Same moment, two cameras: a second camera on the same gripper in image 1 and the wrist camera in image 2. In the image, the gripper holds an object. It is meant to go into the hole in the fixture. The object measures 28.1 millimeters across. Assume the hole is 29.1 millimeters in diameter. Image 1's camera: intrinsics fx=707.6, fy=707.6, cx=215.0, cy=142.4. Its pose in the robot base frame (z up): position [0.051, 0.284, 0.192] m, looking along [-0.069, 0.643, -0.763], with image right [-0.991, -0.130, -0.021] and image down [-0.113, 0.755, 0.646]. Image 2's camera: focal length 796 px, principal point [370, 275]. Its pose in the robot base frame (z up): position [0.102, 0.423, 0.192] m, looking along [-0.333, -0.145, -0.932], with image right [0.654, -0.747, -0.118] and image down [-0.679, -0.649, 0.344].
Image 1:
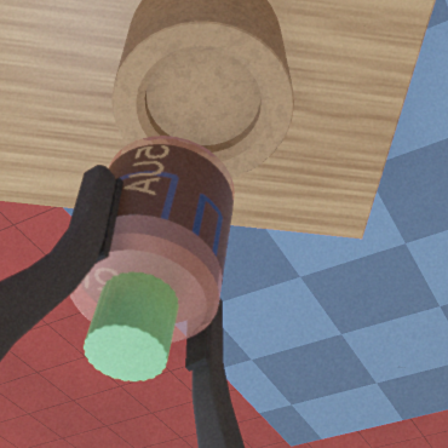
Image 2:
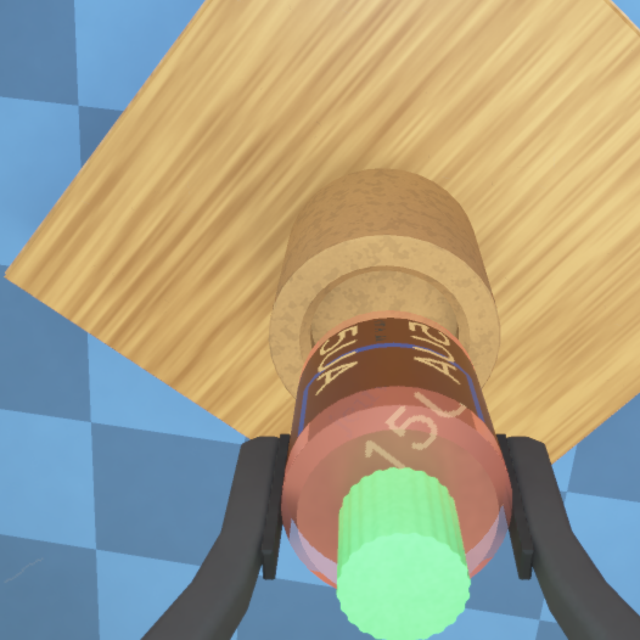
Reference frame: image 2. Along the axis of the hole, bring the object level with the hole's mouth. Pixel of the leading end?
[384, 307]
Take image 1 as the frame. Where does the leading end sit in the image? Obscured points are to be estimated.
[171, 184]
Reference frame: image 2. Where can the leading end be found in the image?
[387, 387]
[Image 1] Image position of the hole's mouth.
[203, 107]
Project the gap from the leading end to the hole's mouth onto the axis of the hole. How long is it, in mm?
27 mm
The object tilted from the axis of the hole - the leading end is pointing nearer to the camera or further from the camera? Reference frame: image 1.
Nearer
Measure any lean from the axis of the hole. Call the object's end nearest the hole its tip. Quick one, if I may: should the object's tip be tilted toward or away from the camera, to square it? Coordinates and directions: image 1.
Away
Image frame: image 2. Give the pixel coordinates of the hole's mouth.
[384, 342]
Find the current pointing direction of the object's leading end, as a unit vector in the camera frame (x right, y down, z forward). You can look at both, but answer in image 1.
[0.11, -0.56, 0.82]
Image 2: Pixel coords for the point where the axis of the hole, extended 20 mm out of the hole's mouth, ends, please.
[386, 403]
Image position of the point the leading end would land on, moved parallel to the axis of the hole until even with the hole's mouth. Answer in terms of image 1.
[177, 122]
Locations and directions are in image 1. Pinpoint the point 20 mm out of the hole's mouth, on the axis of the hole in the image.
[201, 150]
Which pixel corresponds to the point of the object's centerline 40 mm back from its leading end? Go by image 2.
[400, 552]
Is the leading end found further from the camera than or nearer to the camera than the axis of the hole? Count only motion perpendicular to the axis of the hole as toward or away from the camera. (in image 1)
Further
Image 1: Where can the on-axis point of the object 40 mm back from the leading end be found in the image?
[132, 326]
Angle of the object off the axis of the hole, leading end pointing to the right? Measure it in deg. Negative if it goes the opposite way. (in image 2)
-1
